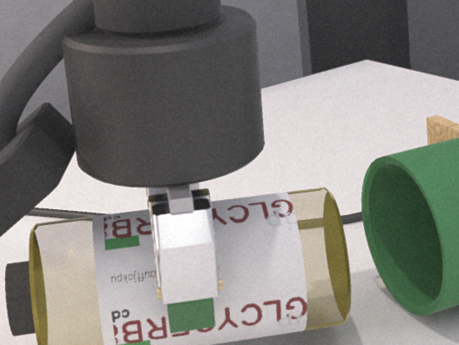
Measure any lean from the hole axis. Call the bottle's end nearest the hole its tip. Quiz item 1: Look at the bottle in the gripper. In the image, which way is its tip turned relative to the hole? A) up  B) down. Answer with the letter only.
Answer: B
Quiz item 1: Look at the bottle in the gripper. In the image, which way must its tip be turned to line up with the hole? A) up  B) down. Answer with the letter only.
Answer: A
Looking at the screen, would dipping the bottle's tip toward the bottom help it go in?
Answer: No
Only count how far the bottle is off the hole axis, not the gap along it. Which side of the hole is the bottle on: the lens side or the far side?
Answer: the far side
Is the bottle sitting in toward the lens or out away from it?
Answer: out
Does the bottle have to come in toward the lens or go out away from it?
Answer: in
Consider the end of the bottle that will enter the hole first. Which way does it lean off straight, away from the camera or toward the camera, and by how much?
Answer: Toward the camera, 13°
